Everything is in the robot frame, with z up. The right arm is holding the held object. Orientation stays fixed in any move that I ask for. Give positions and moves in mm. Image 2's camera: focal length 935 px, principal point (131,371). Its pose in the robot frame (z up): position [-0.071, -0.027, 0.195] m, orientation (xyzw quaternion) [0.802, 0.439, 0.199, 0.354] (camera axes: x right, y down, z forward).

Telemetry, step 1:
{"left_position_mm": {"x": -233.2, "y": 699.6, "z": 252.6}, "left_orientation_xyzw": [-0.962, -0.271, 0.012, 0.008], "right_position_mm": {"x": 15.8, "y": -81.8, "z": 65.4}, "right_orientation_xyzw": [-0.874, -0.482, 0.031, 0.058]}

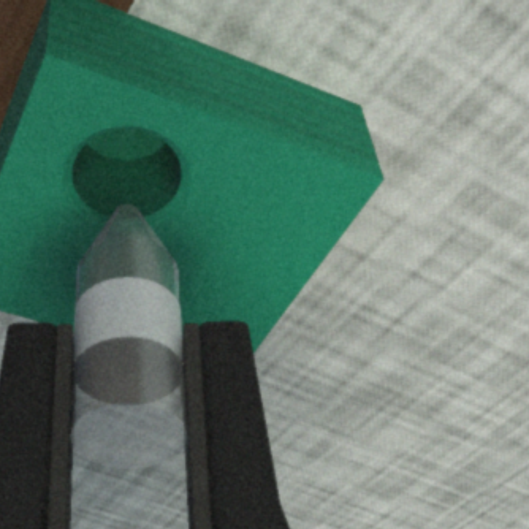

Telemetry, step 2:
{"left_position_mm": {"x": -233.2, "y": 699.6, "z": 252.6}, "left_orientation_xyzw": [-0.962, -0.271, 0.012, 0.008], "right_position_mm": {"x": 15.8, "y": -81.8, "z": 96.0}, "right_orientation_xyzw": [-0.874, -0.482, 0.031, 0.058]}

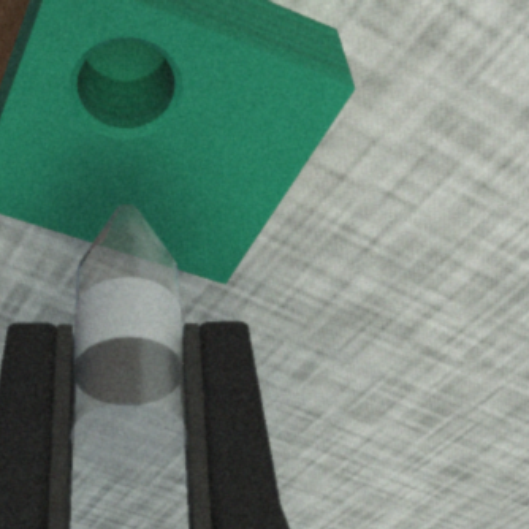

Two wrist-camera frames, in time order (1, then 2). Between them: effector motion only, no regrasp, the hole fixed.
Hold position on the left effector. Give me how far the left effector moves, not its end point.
{"x": 0.0, "y": 0.0, "z": 0.0}
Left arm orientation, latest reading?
[-0.962, -0.271, 0.012, 0.008]
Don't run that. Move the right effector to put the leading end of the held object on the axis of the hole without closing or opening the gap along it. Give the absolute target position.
{"x": 17.5, "y": -82.9, "z": 96.0}
